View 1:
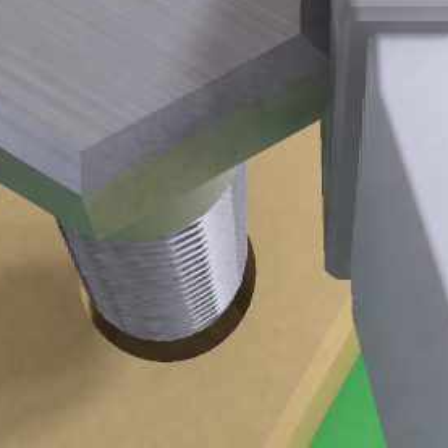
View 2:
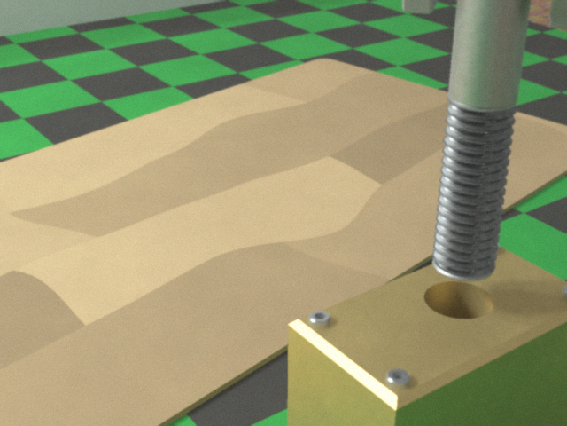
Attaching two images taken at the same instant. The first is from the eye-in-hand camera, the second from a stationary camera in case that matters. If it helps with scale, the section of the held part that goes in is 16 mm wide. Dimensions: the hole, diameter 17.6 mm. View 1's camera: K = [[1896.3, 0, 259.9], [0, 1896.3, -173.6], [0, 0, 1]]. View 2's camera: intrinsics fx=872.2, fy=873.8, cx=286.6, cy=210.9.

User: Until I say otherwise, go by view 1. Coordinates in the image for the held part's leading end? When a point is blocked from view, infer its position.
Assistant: [162, 258]
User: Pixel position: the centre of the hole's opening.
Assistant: [167, 271]
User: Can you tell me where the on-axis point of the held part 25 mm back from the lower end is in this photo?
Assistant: [150, 196]
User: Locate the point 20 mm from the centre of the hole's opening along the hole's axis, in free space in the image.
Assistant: [158, 226]
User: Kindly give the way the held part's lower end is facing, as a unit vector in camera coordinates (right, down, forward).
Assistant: [-0.01, 0.41, 0.91]
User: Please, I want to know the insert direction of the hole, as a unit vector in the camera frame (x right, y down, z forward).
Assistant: [-0.01, 0.41, 0.91]
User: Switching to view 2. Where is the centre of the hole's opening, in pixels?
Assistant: [458, 299]
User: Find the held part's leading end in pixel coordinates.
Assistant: [463, 266]
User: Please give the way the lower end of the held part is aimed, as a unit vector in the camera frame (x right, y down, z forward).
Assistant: [-0.01, 0.89, 0.46]
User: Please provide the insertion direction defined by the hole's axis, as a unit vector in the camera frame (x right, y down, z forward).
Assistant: [-0.01, 0.89, 0.46]
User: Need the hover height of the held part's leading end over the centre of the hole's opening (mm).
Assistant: 9.5 mm
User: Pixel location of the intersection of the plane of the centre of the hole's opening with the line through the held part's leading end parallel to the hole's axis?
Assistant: [459, 298]
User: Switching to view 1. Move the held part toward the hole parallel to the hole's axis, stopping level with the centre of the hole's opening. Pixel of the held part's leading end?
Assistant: [166, 278]
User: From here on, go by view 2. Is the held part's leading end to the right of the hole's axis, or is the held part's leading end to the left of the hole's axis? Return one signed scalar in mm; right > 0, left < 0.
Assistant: 0.2
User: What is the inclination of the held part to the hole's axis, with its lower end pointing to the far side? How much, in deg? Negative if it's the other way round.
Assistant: -0.1
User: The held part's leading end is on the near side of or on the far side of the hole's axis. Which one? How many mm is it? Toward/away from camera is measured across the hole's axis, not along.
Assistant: Far side, 0.7 mm
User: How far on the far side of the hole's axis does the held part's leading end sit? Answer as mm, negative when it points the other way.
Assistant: 0.7
